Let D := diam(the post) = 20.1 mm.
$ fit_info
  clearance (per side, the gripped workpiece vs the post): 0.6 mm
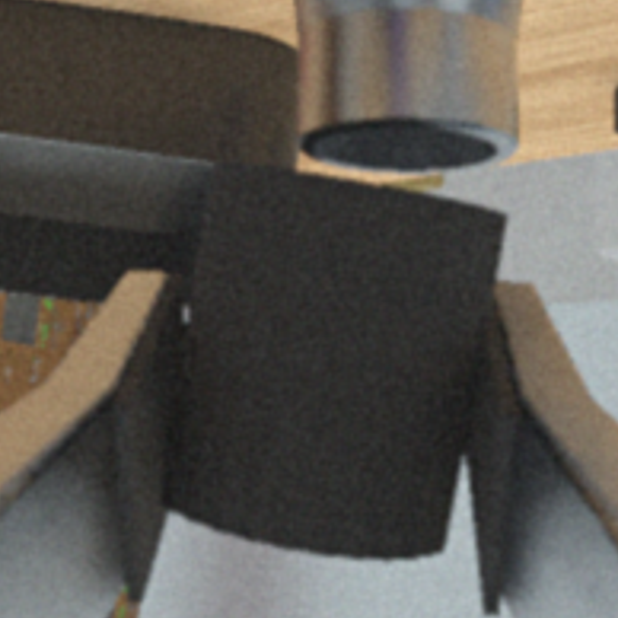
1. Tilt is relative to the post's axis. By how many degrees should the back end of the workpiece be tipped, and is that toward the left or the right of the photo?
9°, toward the right.
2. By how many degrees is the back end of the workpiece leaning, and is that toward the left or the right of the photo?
9°, toward the left.
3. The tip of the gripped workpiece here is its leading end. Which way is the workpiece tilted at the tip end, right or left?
Right
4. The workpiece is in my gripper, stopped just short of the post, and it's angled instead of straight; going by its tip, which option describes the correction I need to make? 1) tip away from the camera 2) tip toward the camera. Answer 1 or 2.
1
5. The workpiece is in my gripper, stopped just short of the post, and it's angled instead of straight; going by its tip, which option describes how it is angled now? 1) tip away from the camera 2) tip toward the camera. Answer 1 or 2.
2
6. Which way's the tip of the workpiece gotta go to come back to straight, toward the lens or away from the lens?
Away
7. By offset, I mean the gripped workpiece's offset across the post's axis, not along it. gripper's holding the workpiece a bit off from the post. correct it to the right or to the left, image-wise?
to the right
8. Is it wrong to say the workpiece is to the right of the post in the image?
Yes
